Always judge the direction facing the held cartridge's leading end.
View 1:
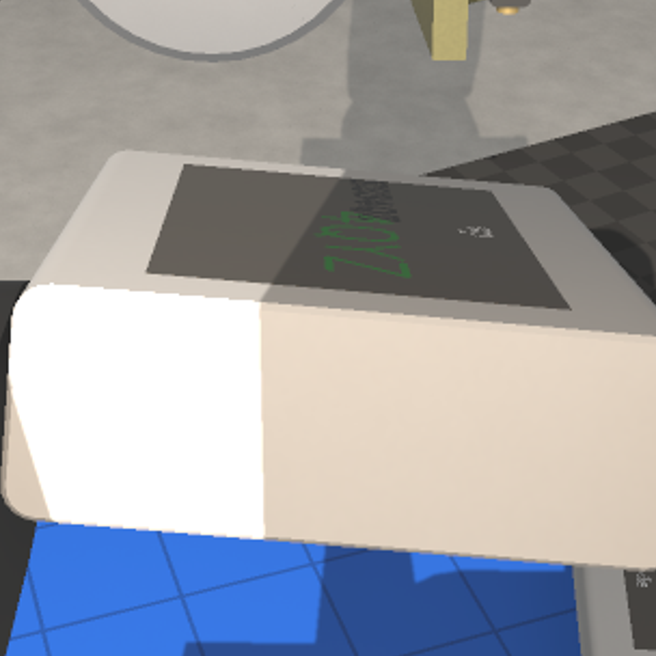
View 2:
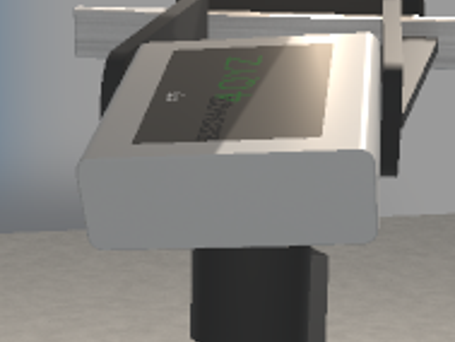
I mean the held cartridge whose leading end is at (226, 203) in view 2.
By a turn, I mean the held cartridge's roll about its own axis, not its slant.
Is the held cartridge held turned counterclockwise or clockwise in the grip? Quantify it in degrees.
Counterclockwise, 5 degrees
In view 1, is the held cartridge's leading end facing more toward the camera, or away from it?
Away
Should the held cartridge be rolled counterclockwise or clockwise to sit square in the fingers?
Clockwise
